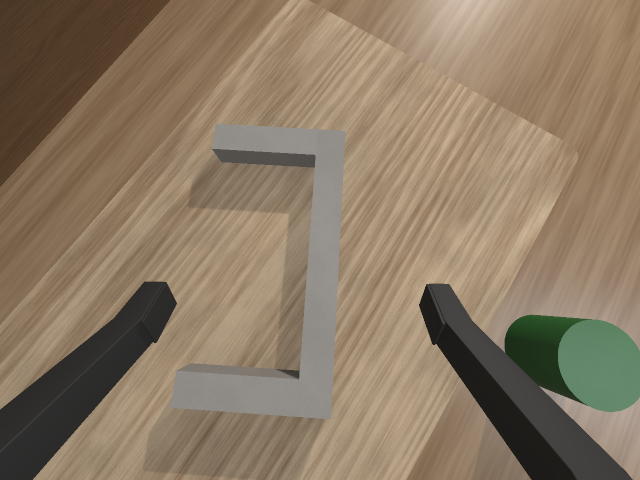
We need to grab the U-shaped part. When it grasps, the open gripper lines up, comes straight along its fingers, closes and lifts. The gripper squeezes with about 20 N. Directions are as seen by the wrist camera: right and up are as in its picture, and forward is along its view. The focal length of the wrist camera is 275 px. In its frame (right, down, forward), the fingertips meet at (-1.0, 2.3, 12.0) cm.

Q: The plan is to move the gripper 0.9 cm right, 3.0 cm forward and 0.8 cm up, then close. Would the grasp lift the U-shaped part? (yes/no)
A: no

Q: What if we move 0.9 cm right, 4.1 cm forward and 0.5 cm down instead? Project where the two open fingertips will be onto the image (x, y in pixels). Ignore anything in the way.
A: (225, 287) and (411, 289)
